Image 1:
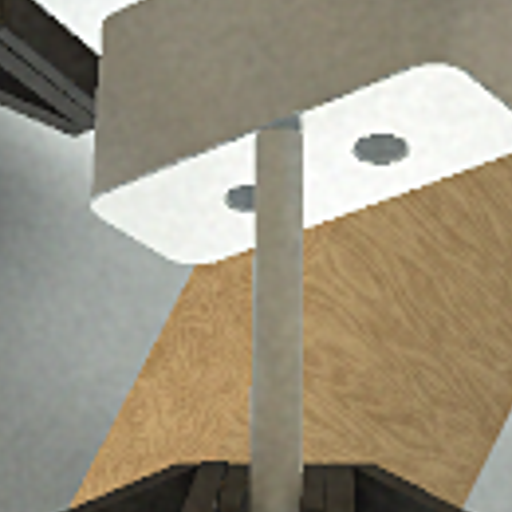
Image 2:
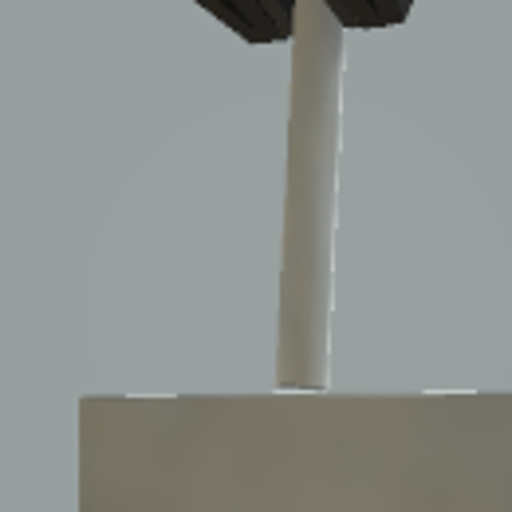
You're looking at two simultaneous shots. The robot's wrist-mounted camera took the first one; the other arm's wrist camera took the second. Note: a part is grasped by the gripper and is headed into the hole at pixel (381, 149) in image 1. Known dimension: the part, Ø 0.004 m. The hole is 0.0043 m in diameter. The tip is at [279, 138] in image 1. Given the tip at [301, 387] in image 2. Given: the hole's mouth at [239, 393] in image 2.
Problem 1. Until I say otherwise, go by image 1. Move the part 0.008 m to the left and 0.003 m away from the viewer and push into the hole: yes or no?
No. That move goes the wrong way. Swing the part's back end 6° toward the viewer, pivoting on its tip. Shift the part 0.008 m to the right and 0.003 m away from the viewer. Then push it straight in.
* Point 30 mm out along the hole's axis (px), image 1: [389, 490]
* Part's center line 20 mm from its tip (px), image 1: [277, 370]
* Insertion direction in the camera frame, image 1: [0.02, -0.86, 0.51]
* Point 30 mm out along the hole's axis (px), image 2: [234, 13]
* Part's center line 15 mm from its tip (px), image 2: [311, 189]
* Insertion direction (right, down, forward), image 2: [0.01, 1.00, -0.04]
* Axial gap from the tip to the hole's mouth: 0.000 m
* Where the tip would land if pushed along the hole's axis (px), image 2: [301, 393]
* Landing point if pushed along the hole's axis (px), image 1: [279, 133]

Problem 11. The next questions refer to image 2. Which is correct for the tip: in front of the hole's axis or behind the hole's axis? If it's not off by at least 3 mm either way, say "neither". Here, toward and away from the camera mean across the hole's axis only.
In front

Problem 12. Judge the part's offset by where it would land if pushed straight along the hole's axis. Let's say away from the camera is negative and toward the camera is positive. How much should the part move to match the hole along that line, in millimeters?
-7 mm
